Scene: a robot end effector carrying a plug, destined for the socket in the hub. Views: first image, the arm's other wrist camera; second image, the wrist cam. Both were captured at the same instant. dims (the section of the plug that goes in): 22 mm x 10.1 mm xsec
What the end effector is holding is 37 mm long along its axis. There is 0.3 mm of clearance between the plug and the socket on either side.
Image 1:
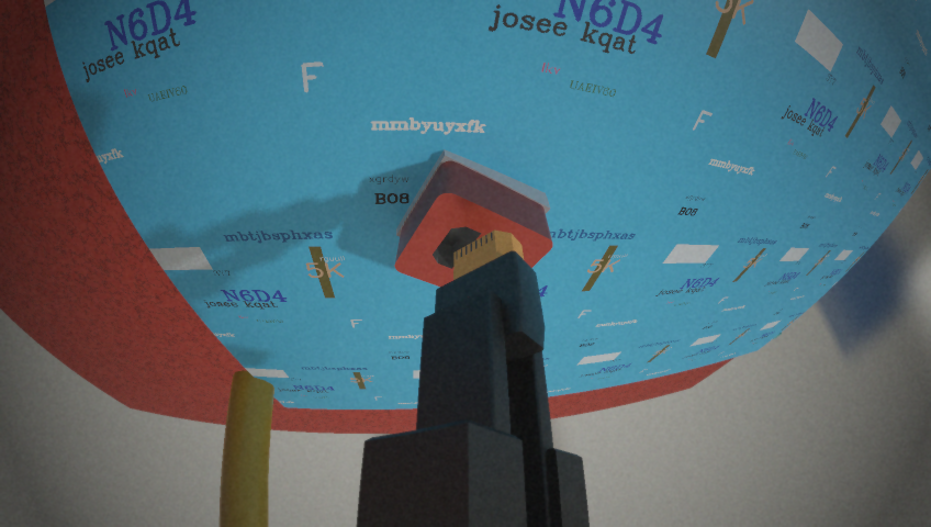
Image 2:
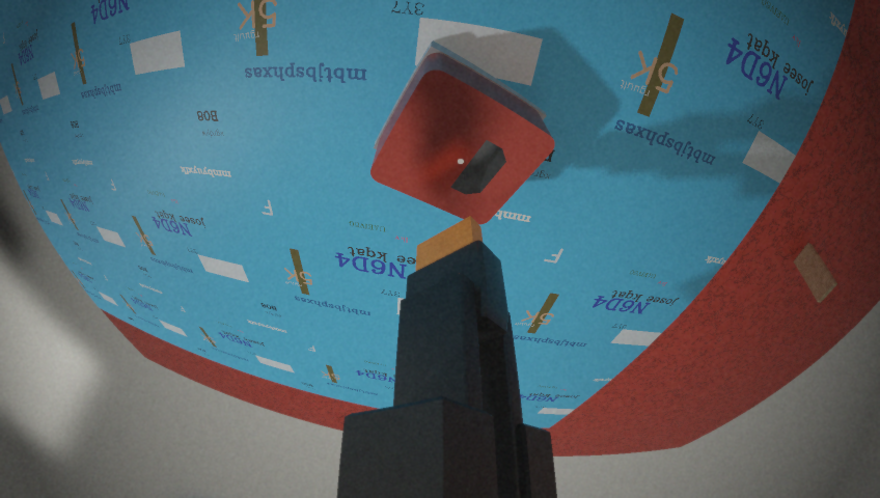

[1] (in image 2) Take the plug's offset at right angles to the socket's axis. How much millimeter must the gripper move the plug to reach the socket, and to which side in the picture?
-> 11.9 mm to the right
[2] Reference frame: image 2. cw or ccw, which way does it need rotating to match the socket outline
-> ccw
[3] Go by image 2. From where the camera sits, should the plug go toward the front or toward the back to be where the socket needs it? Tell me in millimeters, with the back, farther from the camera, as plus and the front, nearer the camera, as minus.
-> -14.4 mm
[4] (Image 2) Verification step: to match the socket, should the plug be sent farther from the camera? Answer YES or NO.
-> NO
